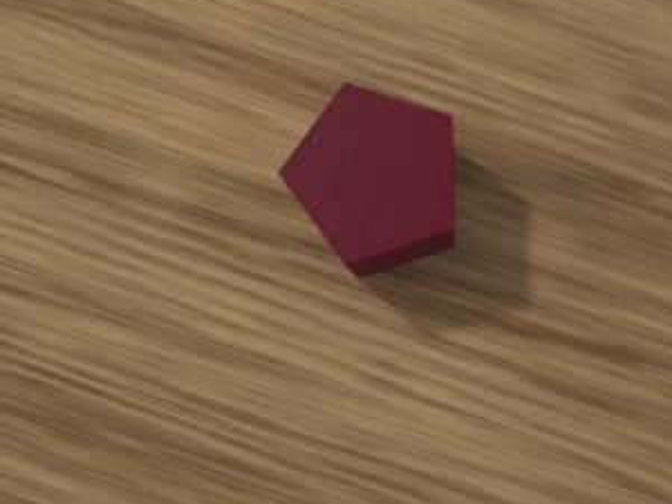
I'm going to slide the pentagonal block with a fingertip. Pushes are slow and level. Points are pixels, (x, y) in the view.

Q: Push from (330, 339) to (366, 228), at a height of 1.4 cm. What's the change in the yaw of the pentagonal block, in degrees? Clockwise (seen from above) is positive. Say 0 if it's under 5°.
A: 0
